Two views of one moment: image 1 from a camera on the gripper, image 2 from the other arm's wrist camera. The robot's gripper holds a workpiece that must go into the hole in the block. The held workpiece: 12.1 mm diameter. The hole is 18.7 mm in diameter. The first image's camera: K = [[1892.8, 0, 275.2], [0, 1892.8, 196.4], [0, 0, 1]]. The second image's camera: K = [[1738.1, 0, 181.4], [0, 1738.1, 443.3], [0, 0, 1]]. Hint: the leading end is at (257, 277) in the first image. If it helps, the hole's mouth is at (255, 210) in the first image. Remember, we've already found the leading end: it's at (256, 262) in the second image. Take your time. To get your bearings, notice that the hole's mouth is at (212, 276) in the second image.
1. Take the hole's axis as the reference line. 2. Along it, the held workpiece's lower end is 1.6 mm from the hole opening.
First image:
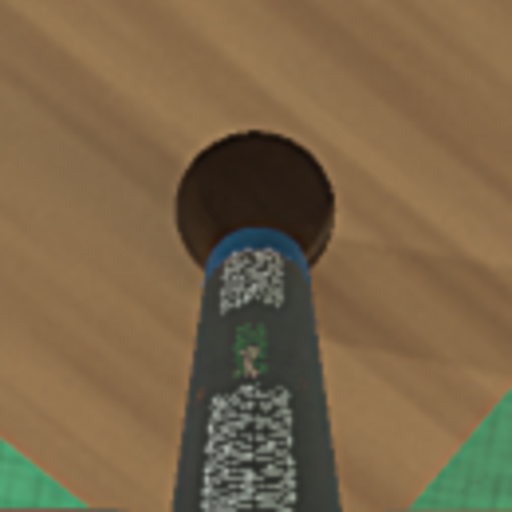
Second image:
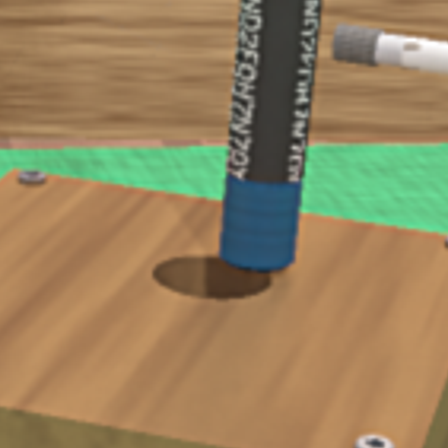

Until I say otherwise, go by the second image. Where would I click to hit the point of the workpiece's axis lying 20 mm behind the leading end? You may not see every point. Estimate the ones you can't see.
(268, 137)
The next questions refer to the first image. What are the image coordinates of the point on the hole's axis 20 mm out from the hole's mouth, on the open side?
(248, 236)
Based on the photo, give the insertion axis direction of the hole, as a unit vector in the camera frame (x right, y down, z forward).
[0.02, -0.13, 0.99]
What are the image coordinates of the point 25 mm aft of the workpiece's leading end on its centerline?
(257, 325)
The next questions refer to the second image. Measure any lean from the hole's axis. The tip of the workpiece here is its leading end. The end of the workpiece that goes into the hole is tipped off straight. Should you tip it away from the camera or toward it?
away
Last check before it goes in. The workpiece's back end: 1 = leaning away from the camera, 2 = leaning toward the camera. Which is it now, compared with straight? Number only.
1
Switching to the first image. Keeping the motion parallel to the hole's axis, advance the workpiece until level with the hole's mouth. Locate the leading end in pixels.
(257, 275)
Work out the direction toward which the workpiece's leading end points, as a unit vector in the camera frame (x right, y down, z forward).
[-0.01, -0.15, 0.99]
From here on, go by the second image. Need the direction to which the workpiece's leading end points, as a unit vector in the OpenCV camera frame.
[-0.07, 0.91, 0.41]
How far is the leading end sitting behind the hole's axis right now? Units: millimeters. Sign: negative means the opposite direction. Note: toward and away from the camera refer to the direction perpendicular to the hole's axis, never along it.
+3.6
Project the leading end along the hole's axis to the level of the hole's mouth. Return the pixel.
(255, 271)
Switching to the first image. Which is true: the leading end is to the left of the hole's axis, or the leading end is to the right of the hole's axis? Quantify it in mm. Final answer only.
0.3 mm right
